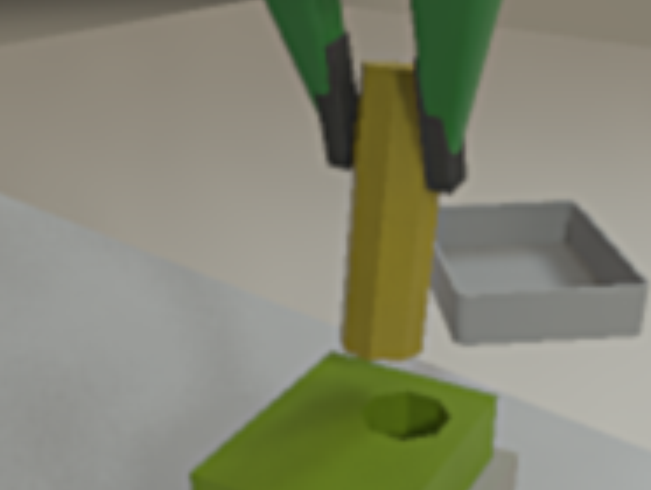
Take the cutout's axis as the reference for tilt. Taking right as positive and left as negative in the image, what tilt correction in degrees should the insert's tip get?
4°
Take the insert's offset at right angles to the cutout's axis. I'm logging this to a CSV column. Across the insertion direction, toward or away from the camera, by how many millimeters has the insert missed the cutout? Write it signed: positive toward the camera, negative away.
-14.5
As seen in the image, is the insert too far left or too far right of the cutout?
Too far left
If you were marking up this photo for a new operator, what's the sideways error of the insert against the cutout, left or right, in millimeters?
Left, 6.7 mm
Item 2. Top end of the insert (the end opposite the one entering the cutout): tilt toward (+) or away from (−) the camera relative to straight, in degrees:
-9°
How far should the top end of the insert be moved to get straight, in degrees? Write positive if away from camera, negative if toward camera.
-9°
